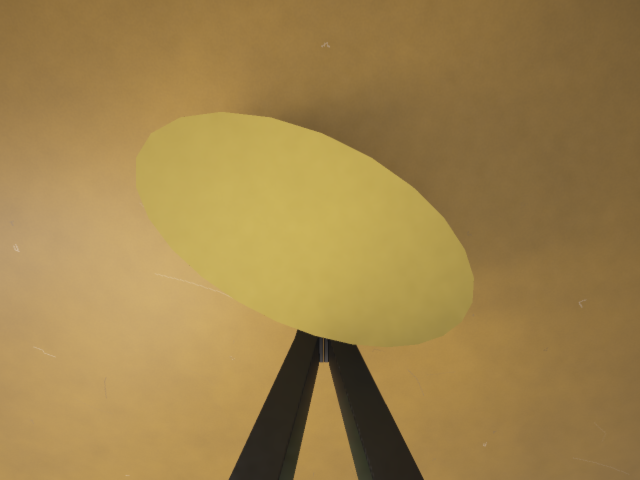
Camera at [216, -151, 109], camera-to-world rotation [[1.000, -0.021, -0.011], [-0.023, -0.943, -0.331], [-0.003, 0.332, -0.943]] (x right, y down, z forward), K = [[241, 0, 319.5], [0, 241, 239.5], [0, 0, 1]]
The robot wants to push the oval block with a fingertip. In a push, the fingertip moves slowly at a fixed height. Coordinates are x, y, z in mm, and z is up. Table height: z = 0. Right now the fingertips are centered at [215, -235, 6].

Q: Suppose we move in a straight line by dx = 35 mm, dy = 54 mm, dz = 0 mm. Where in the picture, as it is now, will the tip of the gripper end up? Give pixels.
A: [399, 225]

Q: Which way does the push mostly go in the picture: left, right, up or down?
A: up

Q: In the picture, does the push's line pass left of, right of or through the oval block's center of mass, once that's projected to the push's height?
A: Right of it

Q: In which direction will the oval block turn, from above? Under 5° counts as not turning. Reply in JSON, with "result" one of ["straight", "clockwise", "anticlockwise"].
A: {"result": "anticlockwise"}

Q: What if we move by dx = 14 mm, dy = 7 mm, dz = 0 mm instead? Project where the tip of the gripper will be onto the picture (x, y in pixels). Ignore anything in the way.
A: [351, 314]

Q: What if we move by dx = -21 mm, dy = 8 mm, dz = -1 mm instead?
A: [282, 312]

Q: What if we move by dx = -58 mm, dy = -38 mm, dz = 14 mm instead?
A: [213, 405]

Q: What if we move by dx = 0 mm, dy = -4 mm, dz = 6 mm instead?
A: [323, 340]

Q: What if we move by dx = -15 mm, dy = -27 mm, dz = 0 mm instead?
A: [297, 366]

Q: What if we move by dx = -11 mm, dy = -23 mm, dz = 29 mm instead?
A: [300, 414]
